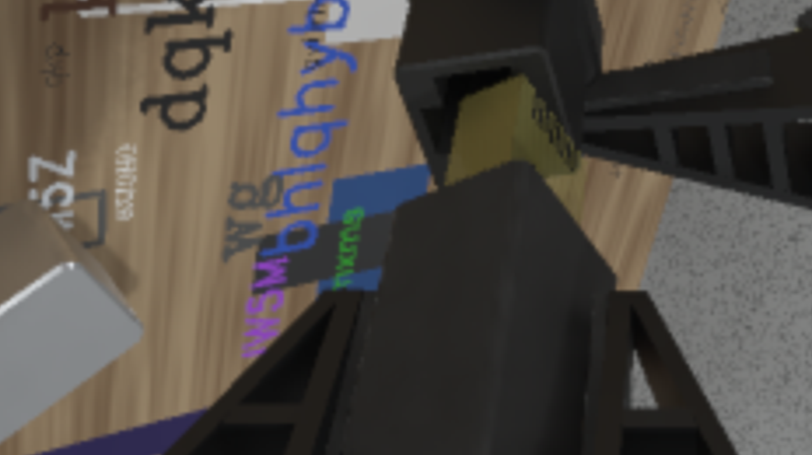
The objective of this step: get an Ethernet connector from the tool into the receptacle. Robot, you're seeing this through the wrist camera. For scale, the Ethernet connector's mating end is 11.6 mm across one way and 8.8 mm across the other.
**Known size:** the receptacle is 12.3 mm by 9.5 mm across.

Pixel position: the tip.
(525, 130)
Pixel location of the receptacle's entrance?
(489, 124)
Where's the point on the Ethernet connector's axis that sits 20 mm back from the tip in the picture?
(503, 283)
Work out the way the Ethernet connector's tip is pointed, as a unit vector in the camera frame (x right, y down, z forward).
[0.00, -0.73, 0.69]
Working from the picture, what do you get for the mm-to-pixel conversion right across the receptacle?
10.8
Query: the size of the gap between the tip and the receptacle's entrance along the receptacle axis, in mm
1.4
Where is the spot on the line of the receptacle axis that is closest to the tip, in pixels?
(487, 134)
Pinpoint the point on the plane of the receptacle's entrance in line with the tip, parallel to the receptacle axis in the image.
(527, 120)
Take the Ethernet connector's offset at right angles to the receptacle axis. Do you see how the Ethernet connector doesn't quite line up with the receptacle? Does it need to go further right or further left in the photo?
It needs to go further left.
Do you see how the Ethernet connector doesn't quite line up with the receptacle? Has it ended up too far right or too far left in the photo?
It's ended up too far right.
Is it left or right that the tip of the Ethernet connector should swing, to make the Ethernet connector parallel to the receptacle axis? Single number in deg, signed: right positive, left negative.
-1
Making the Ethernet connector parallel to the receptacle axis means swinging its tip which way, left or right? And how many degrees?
1° left
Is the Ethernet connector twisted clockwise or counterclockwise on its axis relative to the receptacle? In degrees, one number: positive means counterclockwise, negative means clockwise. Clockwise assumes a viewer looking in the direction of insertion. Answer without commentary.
17
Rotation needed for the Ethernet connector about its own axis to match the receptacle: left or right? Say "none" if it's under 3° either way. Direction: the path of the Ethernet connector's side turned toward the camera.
right
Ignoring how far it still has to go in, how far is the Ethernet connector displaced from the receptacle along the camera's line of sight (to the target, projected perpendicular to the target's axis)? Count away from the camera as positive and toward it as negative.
-1.1 mm
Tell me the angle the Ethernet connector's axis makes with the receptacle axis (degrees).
2
